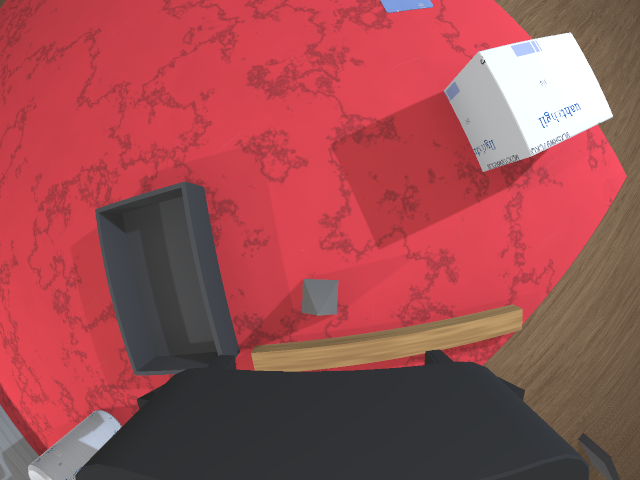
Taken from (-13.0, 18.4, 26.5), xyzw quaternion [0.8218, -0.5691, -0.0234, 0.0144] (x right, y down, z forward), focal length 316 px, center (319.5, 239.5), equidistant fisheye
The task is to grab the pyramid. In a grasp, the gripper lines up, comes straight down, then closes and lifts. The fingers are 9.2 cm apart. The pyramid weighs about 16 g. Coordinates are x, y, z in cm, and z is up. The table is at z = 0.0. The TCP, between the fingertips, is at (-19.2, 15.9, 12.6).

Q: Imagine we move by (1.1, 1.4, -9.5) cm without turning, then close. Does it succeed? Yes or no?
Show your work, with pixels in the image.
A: Open fingertips: (257, 294) and (377, 291)
Their height above the table: 3.1 cm
Way in: clear.
The fingers overlap it by 1.2 cm from their tips.
Width at the pads: 1.2 cm
Once gripped, the pads press on it about 15° from head-on.
Weight: about 16 g
Center of mass: (319, 300), 0.5 cm horizontally from the middle of where it's gripped
The pads can hold that.
Answer: Yes

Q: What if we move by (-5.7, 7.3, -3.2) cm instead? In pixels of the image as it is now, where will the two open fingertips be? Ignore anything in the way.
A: (132, 368) and (259, 381)

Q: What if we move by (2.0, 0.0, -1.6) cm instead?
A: (255, 322) and (431, 316)

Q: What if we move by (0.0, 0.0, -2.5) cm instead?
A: (248, 347) and (411, 343)

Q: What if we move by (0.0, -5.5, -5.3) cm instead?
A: (337, 360) and (469, 349)
